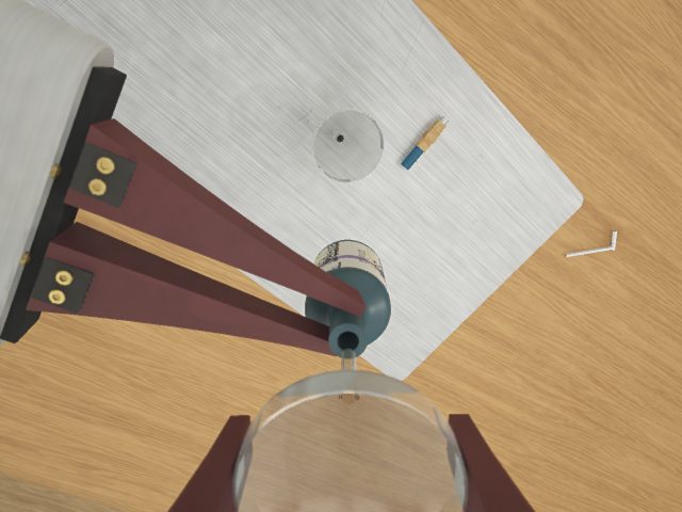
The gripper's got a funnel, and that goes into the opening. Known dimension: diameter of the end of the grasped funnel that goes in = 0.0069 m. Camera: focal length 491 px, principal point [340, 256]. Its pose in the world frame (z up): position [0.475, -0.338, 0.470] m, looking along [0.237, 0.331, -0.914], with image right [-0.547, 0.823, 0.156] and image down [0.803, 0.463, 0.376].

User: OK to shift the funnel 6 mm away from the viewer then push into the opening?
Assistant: Not yet. That move goes the wrong way. Shift the funnel 6 mm toward the viewer. Then slide it straight in.

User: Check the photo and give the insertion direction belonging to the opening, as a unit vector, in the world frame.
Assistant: [0.00, 0.20, -0.98]

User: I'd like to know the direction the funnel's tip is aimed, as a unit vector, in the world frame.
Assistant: [0.01, 0.21, -0.98]

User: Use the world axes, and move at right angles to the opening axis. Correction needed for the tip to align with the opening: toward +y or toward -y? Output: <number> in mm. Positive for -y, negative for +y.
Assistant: 3

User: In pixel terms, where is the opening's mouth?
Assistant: [348, 341]

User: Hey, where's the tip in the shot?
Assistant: [348, 354]

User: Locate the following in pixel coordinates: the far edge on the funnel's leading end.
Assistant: [348, 361]

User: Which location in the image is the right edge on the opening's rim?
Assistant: [359, 341]

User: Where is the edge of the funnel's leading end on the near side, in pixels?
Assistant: [348, 348]

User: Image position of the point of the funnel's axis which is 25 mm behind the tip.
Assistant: [348, 387]

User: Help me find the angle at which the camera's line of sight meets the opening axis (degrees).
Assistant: 25.9

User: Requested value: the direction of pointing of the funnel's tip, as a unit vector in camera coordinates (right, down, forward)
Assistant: [0.01, -0.26, 0.96]

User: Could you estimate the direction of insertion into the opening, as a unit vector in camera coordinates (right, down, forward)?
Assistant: [0.01, -0.28, 0.96]

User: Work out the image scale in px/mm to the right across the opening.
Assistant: 2.5

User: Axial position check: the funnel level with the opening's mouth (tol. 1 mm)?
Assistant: yes

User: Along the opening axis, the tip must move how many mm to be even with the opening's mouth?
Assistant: 0 mm

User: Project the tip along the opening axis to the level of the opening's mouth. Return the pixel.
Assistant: [348, 354]

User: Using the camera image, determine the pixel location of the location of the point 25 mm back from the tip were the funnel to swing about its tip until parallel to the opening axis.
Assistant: [348, 388]
